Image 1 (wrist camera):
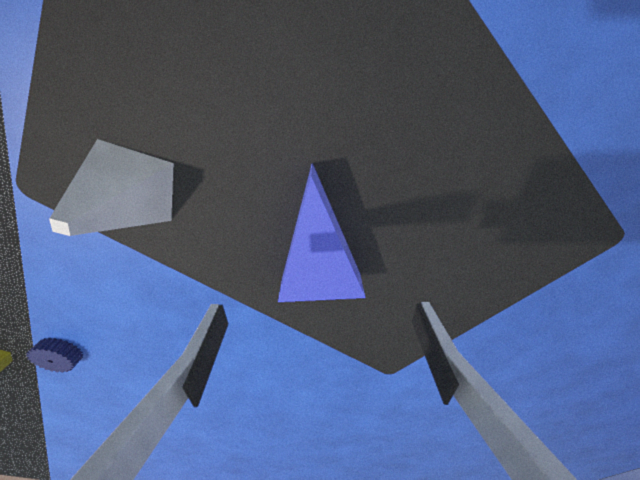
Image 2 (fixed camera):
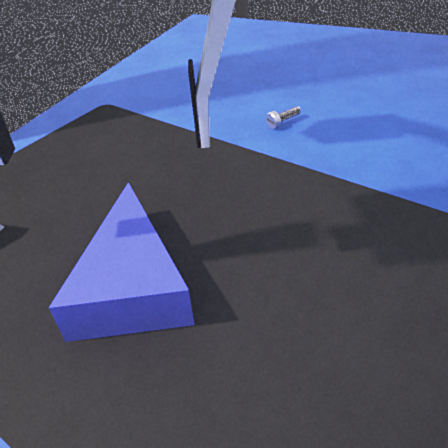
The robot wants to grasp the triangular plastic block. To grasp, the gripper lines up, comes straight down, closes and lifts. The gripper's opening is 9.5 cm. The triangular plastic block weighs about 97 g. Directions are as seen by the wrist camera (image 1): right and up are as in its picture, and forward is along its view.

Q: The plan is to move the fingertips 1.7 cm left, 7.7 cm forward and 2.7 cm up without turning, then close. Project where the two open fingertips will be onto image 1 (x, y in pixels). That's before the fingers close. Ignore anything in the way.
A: [241, 253] and [357, 252]

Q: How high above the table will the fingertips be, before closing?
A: 0.8 cm

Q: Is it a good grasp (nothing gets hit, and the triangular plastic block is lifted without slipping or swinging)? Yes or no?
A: Yes

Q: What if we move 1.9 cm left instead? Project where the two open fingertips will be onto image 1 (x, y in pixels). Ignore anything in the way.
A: [189, 314] and [376, 312]

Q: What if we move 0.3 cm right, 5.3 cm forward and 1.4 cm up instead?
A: [258, 273] and [390, 271]

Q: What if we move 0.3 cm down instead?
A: [226, 319] and [413, 317]

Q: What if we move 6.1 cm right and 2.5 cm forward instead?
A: [342, 301] and [498, 300]
